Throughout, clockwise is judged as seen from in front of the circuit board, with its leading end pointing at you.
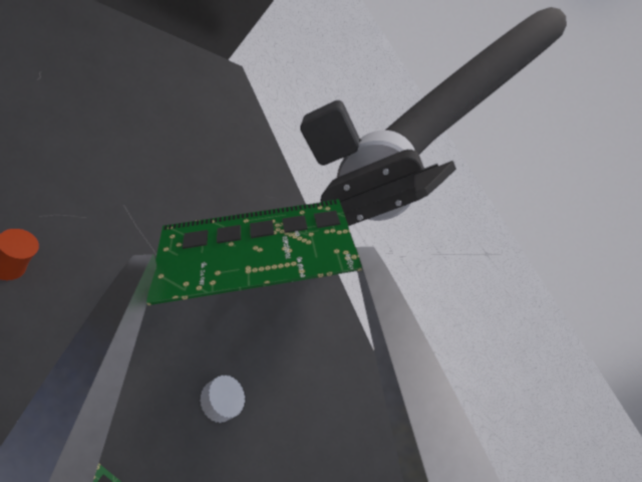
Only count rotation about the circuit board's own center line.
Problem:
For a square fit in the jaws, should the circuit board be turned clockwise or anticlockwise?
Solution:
anticlockwise
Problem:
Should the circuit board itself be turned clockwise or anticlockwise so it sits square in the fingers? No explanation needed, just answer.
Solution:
anticlockwise
